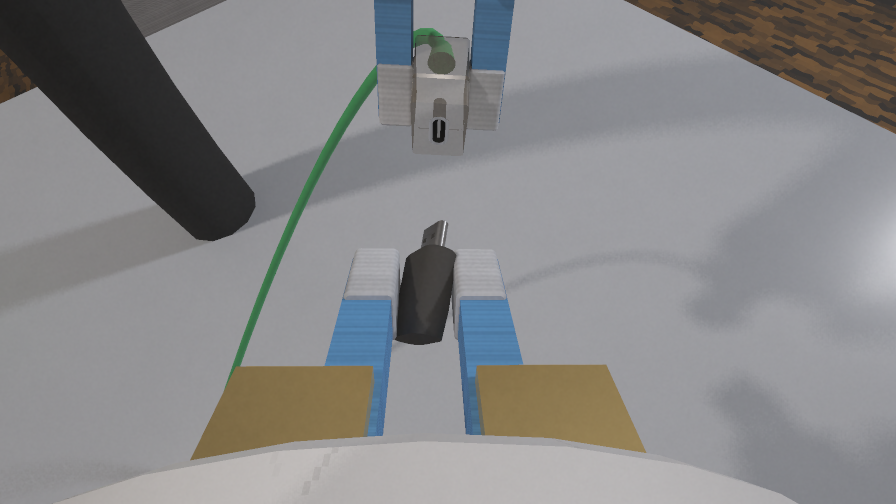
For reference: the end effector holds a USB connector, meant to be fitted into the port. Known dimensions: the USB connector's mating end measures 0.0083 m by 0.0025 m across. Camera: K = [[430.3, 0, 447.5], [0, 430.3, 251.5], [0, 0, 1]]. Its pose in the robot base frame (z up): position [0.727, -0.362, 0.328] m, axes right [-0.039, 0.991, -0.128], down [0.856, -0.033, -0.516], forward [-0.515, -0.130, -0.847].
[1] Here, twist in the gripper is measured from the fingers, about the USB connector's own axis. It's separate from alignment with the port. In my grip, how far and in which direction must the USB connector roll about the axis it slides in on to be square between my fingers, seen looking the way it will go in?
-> 29° counterclockwise
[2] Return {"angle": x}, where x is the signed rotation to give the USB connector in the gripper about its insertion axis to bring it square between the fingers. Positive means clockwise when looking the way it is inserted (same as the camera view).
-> {"angle": -29}
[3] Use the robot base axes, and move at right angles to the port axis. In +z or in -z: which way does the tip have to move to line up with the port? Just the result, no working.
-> -z
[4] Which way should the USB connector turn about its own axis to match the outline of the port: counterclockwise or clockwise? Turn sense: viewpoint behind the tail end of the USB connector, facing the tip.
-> counterclockwise
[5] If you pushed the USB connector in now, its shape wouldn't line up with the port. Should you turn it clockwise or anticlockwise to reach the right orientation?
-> Turn it anticlockwise.
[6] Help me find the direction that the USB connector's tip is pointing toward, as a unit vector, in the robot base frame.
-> [-0.99, 0.12, 0.12]
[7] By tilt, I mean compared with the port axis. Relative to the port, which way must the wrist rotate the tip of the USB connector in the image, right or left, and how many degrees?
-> Left, 7 degrees
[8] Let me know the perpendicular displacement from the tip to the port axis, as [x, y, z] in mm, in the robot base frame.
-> [-0.5, -1.1, -4.6]
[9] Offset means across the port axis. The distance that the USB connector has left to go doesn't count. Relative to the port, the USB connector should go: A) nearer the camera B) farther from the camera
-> B
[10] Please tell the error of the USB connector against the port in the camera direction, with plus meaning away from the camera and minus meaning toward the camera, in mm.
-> -4.7 mm
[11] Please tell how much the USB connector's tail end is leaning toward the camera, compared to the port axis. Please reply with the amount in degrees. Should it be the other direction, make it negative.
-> -1
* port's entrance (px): (438, 131)
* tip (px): (436, 226)
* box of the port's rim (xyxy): [432, 119, 445, 142]
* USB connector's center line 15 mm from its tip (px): (424, 291)
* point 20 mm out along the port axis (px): (436, 197)
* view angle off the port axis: 50°
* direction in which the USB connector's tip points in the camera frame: [0.14, -0.91, 0.39]
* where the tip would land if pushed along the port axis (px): (440, 118)
